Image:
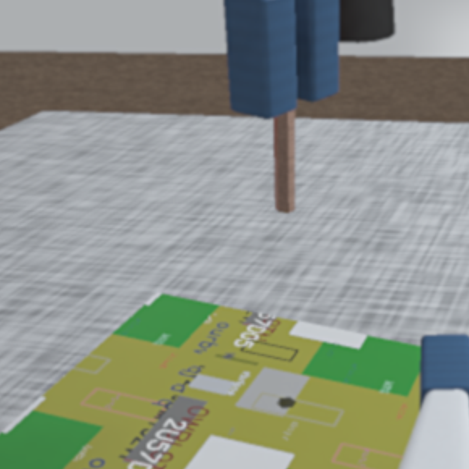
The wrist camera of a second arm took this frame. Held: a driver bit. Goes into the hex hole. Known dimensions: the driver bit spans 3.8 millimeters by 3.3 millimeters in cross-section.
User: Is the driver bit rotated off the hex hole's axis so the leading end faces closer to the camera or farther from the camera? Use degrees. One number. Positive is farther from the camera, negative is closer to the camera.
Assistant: -2
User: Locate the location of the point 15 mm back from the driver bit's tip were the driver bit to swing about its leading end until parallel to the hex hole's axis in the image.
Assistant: (285, 130)
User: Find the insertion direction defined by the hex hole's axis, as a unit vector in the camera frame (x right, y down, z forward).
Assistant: [-0.09, 0.85, 0.53]
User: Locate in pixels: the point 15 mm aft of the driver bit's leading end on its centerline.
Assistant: (284, 129)
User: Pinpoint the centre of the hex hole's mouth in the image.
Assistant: (286, 402)
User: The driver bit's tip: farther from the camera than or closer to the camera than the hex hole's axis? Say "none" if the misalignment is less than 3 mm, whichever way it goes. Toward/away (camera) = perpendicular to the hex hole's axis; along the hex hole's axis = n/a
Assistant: none
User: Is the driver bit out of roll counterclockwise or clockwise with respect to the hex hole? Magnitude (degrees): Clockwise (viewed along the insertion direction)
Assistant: Unclear from this view: probably between 30 deg clockwise and 6 deg counterclockwise. I'd look again from closer, or from another side.
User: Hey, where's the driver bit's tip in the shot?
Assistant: (285, 210)
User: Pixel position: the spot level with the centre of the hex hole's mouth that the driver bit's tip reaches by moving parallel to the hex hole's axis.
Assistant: (285, 403)
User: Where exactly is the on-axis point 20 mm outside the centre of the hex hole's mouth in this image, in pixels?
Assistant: (286, 320)
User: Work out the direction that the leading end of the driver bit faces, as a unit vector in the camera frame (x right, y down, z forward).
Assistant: [-0.07, 0.86, 0.50]
